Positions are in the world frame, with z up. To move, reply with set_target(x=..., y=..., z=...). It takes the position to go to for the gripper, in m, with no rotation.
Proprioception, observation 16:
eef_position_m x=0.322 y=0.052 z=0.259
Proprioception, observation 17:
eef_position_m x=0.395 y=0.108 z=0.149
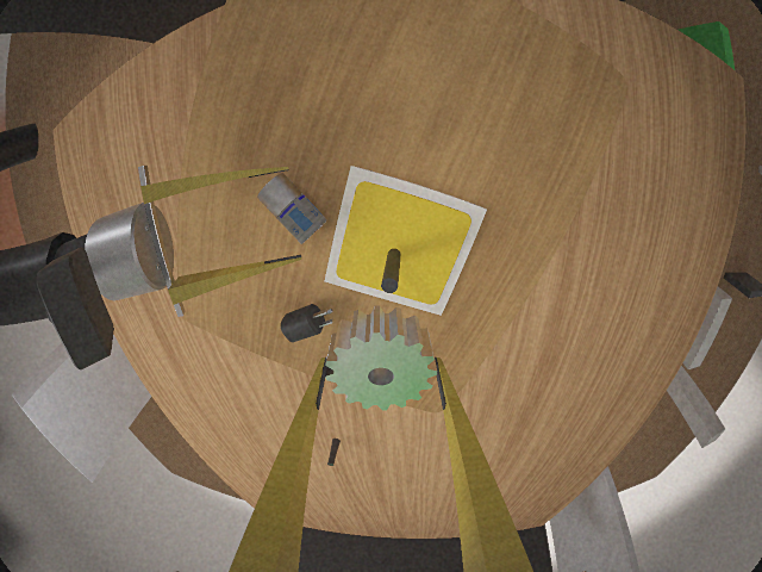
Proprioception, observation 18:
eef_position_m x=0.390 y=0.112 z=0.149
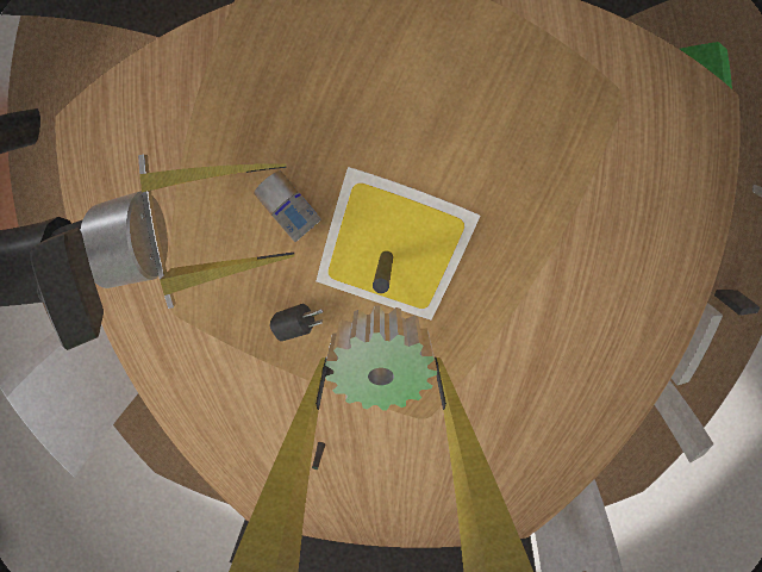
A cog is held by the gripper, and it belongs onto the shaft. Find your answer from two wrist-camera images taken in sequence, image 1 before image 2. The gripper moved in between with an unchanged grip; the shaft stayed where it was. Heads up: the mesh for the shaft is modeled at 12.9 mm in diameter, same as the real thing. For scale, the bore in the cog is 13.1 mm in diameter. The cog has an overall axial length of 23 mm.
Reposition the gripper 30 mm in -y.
set_target(x=0.390, y=0.082, z=0.149)

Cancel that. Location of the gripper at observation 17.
x=0.395 y=0.108 z=0.149
